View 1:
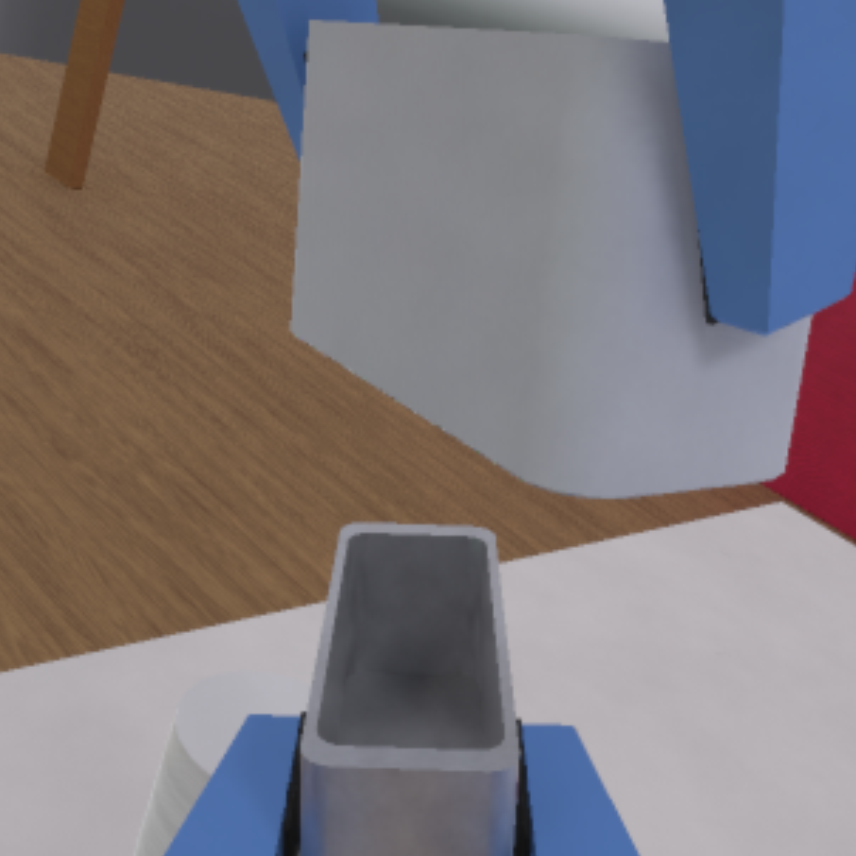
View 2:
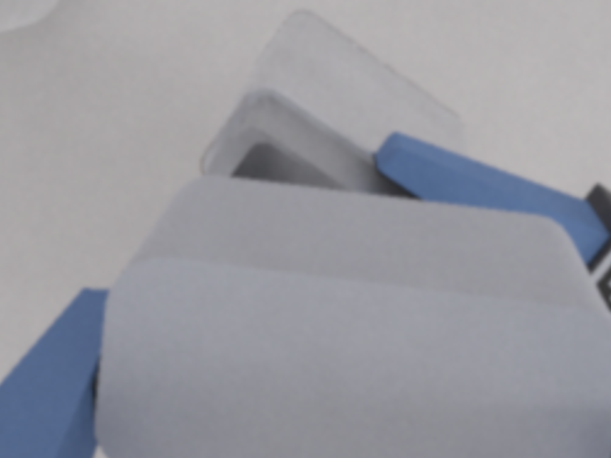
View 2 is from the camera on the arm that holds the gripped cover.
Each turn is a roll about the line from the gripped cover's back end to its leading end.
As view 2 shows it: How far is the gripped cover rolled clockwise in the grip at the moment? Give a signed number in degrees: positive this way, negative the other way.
4

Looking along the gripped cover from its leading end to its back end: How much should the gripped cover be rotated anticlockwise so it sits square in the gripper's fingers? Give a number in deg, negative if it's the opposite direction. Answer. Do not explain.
-4

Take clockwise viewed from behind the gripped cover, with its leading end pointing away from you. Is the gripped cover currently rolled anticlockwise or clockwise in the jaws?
Clockwise
